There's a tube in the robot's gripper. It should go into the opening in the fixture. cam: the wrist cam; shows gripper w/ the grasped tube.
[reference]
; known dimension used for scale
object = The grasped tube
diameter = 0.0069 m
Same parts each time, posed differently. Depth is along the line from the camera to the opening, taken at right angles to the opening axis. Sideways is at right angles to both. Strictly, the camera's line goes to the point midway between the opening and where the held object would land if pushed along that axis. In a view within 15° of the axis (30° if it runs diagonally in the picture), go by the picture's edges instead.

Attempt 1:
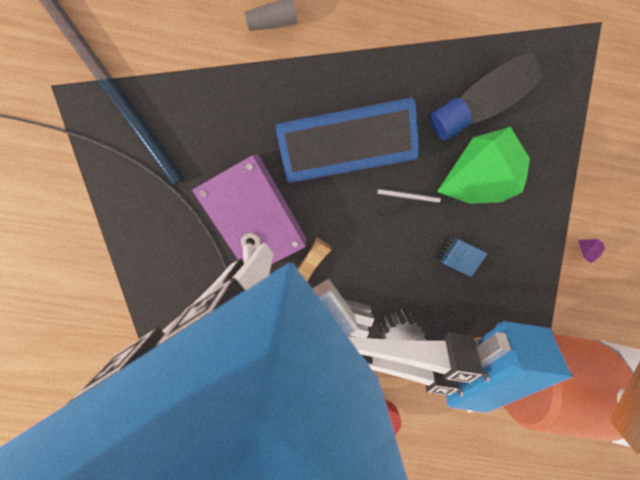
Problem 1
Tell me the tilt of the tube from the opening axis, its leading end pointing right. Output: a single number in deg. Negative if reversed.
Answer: -15

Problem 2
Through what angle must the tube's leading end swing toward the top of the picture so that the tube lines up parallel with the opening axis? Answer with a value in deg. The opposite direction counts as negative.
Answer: 10
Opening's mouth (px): (250, 242)

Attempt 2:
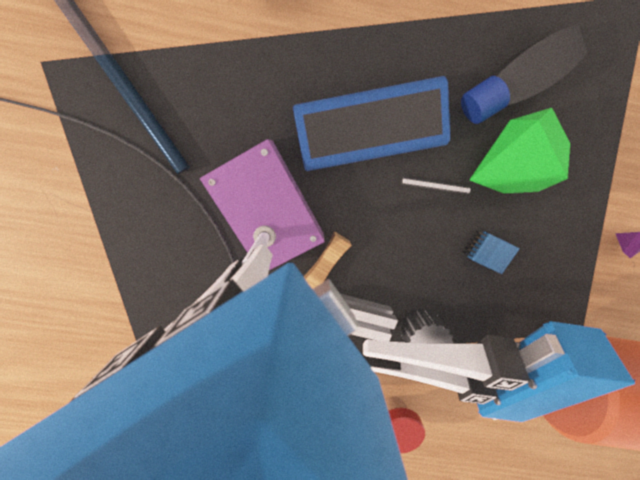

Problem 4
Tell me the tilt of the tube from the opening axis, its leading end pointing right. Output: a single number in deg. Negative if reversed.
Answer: 0

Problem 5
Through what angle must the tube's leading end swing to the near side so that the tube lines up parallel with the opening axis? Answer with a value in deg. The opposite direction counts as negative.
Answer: 0
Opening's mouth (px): (264, 237)

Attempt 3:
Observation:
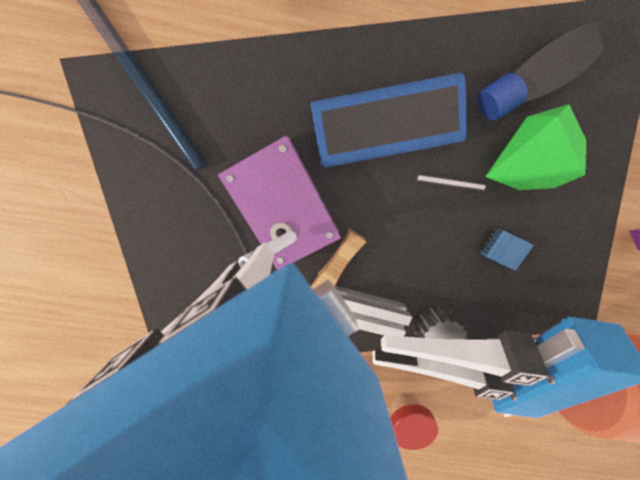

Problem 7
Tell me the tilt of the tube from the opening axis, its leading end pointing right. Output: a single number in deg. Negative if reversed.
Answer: 24

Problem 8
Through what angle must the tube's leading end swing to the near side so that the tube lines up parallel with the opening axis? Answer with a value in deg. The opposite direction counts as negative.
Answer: -11
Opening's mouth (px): (281, 233)

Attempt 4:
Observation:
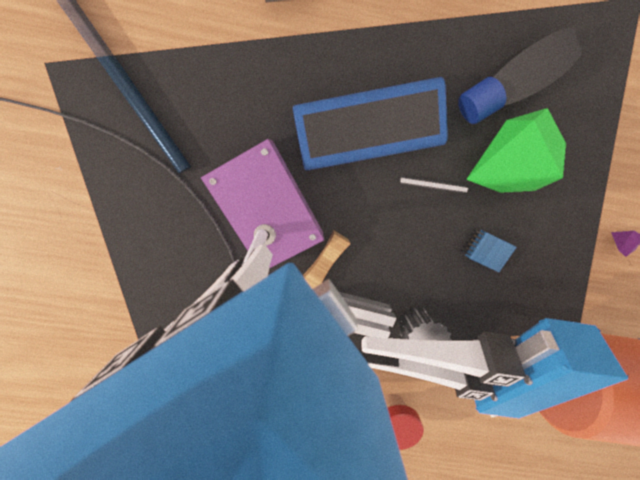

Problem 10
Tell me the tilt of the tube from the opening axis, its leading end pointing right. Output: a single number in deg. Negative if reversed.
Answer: -4

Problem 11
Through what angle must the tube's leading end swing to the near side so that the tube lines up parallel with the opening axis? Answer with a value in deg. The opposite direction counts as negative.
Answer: -2
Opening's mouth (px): (264, 235)

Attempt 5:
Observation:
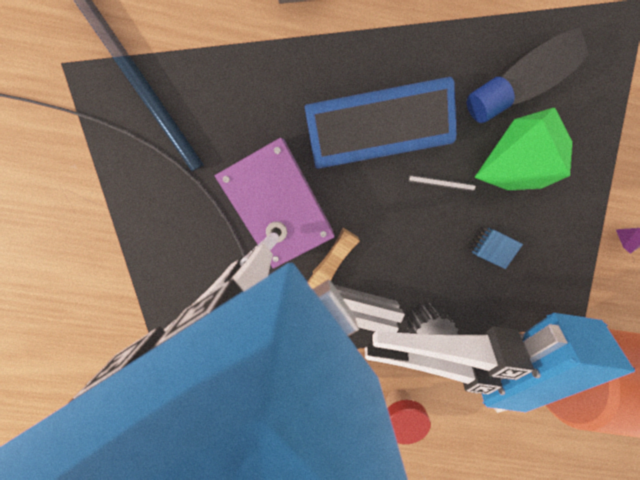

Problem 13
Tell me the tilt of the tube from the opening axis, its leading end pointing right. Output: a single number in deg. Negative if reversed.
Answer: 8
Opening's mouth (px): (276, 232)

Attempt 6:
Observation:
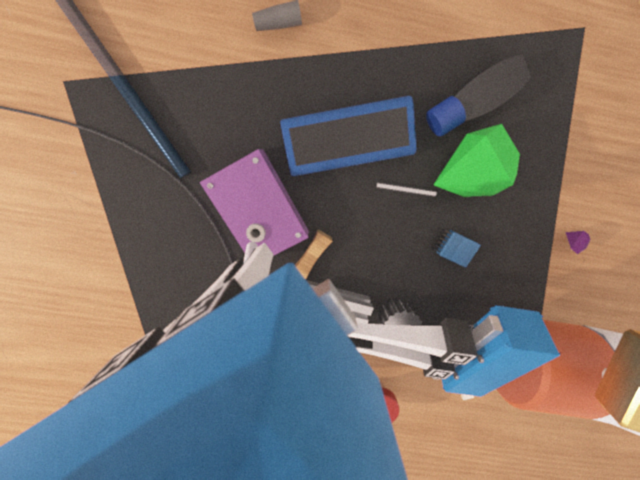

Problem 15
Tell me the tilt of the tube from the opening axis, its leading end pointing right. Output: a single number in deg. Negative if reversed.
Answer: -11

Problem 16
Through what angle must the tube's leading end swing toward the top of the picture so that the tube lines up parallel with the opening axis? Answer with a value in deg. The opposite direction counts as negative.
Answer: 8
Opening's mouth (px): (255, 233)

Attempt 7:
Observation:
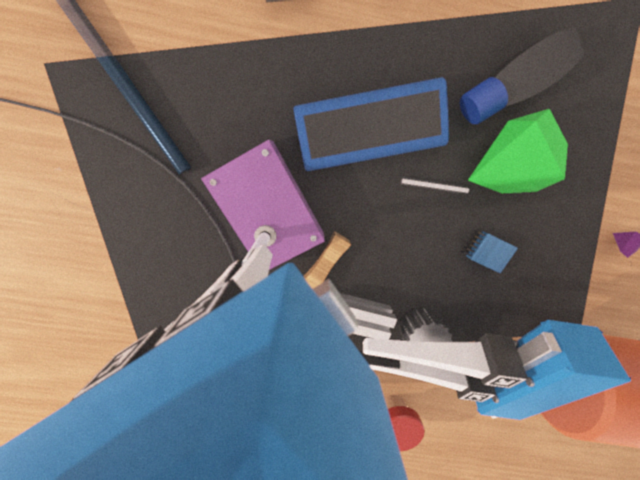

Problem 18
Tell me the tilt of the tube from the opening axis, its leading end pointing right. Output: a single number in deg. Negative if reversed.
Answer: 0

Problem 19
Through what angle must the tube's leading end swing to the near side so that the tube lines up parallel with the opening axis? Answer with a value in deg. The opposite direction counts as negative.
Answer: 0
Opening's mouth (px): (265, 236)

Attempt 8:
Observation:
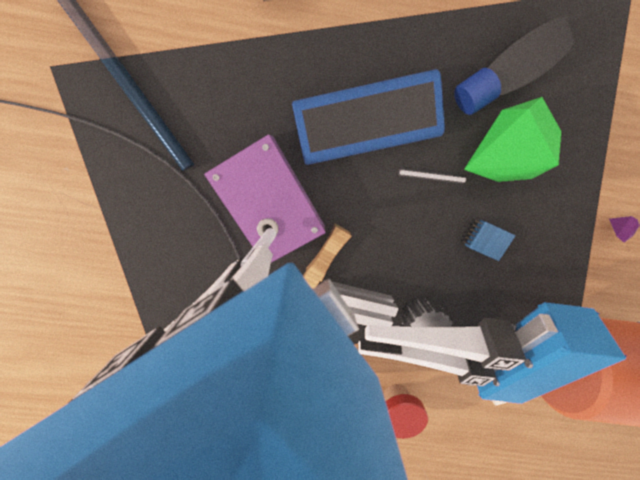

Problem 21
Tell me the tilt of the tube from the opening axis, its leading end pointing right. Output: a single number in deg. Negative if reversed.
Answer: 3

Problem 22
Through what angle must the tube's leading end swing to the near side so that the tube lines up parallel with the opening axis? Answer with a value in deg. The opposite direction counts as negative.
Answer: -6
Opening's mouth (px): (267, 229)
